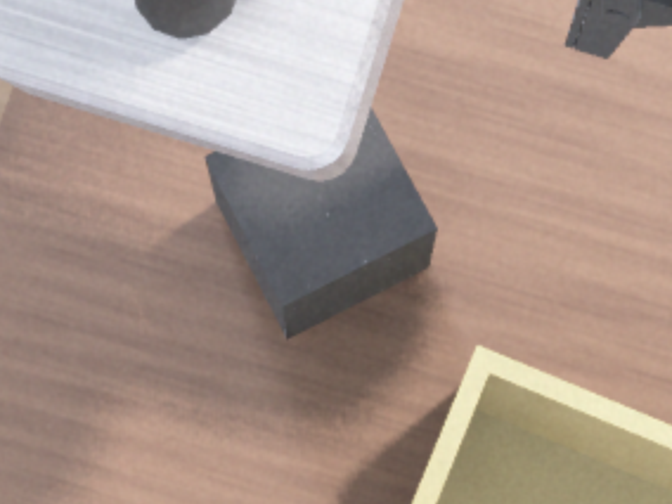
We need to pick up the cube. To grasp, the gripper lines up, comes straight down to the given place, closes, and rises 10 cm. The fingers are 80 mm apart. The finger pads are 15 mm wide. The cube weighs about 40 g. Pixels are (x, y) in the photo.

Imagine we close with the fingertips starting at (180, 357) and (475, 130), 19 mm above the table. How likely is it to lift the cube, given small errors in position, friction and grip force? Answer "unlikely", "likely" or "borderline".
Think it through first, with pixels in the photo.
Way in: clear.
The fingers overlap it by 16 mm from their tips.
Width at the pads: 38 mm
Once gripped, the pads press on it about 10° from head-on.
Weight: about 40 g
Center of mass: (321, 214), 6 mm horizontally from the middle of where it's gripped
The pads can hold that.
Answer: likely
